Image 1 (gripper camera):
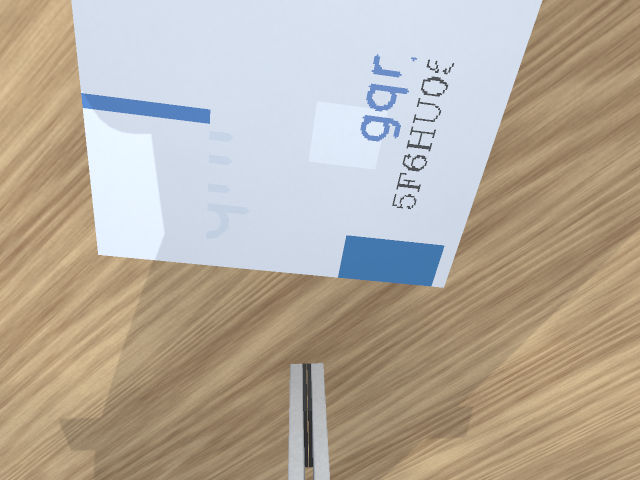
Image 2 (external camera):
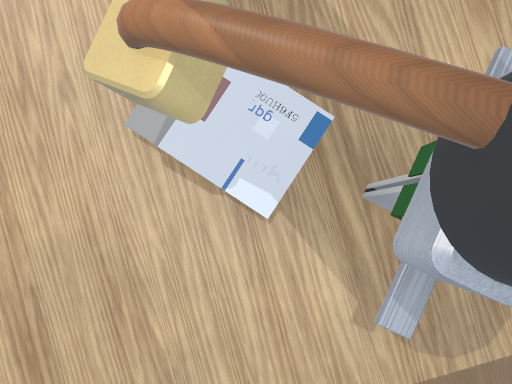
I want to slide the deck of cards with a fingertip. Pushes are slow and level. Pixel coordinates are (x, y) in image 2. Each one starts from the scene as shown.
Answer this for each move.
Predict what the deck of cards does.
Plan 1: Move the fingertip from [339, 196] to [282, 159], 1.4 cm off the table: It slides along with almost no turn.
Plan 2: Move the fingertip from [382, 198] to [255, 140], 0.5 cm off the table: It slides along with almost no turn.
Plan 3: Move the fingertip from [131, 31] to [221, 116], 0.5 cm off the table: It slides along with almost no turn.
